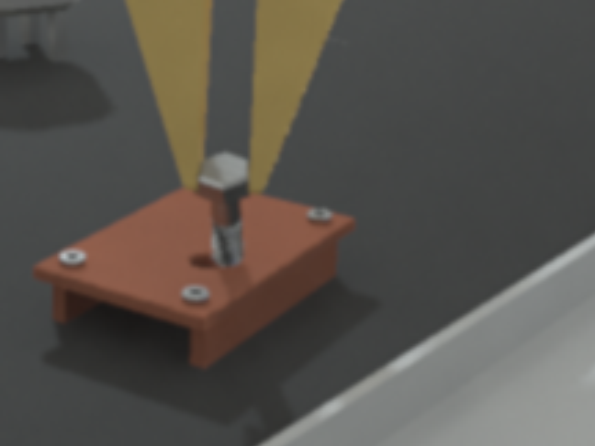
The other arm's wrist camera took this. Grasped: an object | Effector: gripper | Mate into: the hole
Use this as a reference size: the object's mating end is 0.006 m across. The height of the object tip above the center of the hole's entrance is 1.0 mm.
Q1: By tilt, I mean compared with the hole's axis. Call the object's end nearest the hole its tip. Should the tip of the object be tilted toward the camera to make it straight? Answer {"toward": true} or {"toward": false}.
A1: {"toward": true}

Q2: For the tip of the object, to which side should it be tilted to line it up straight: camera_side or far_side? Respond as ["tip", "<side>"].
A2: ["tip", "camera_side"]

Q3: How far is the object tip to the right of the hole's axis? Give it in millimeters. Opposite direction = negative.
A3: 4.1

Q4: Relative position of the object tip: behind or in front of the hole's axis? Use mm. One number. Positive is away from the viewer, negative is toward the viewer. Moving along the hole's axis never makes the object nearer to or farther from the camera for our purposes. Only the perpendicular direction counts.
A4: -0.5
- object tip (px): [228, 257]
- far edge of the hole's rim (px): [207, 253]
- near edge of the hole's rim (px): [206, 267]
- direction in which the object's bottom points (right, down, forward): [0.06, 0.81, 0.59]
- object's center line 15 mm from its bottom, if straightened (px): [230, 184]
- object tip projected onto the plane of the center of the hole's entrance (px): [228, 262]
